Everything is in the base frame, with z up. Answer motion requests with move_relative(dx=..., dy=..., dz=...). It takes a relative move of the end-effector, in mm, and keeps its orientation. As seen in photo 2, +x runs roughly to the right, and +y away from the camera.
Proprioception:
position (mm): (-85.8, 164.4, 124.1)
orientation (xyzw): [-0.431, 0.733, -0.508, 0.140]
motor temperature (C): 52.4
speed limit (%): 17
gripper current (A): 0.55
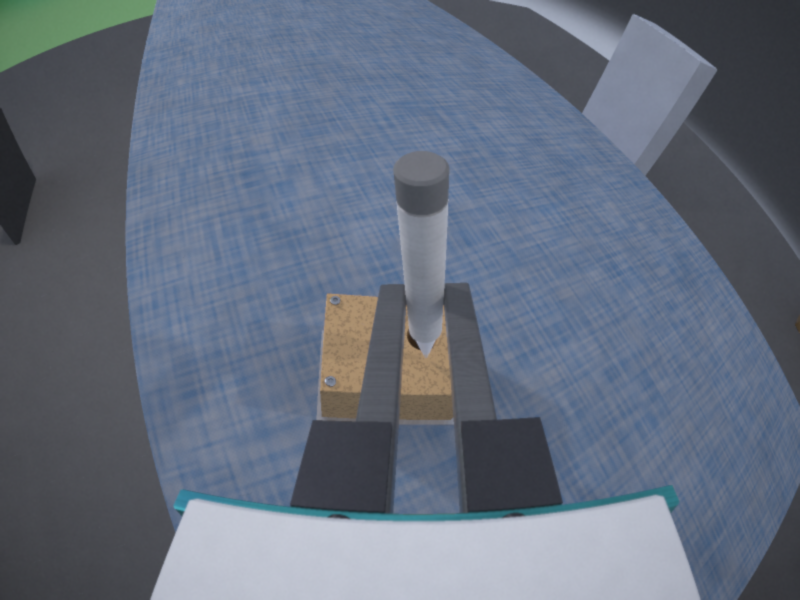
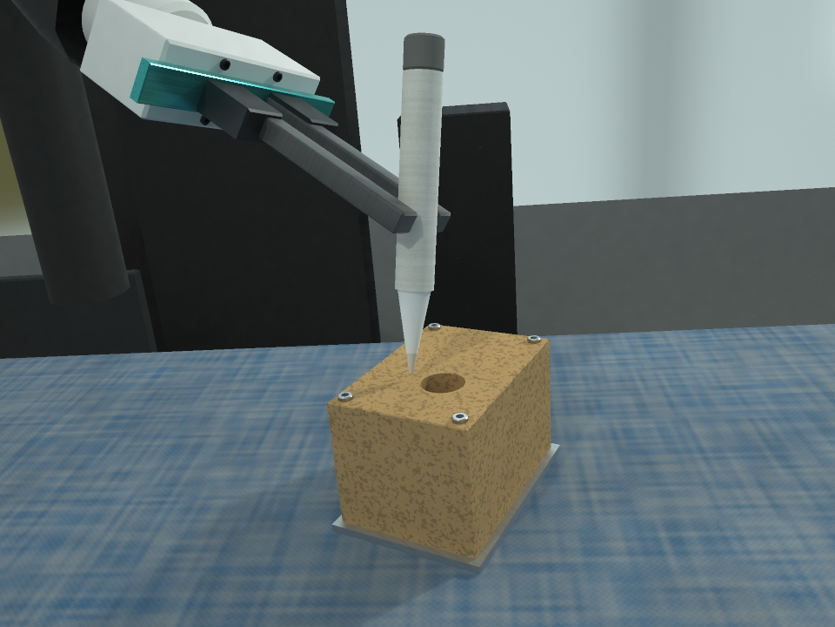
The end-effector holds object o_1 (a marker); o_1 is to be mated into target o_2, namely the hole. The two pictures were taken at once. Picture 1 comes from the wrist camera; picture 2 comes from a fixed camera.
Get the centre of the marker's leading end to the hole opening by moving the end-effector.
move_relative(dx=12.3, dy=-7.5, dz=-2.5)
